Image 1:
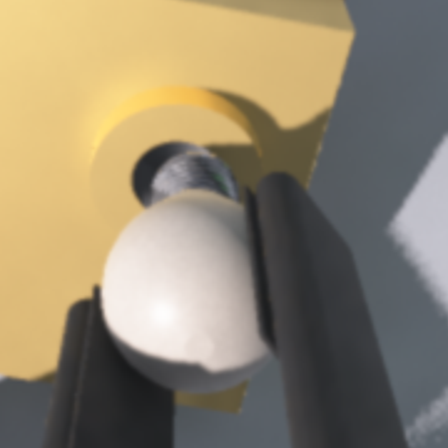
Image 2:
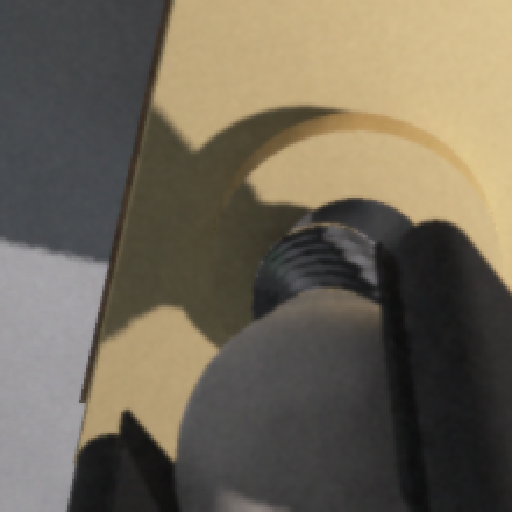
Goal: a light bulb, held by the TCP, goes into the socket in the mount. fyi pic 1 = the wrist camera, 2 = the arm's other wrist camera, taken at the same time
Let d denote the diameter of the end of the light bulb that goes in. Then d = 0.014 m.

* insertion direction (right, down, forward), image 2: [0.04, -0.15, 0.99]
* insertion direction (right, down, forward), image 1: [0.01, -0.37, 0.93]
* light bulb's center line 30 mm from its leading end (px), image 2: [334, 465]
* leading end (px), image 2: [324, 285]
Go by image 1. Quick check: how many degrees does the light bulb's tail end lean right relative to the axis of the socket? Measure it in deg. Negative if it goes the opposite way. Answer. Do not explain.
-1
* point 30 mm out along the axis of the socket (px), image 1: [178, 300]
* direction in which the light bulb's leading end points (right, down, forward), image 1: [0.02, -0.26, 0.96]
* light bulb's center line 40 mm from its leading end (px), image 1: [198, 335]
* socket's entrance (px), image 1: [176, 180]
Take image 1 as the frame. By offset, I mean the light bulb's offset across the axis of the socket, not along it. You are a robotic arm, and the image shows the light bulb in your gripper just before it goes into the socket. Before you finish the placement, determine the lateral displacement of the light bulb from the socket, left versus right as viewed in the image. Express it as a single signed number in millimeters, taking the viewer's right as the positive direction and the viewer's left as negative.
+3.1 mm
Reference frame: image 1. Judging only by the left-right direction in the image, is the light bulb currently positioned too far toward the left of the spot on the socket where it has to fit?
No
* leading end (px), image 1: [195, 188]
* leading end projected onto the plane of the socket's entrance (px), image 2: [324, 274]
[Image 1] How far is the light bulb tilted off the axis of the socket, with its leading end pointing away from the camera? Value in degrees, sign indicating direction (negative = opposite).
+6
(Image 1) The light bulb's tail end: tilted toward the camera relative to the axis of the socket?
yes
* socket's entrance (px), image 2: [356, 272]
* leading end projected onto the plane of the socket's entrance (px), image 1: [195, 178]
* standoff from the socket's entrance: 2.9 mm
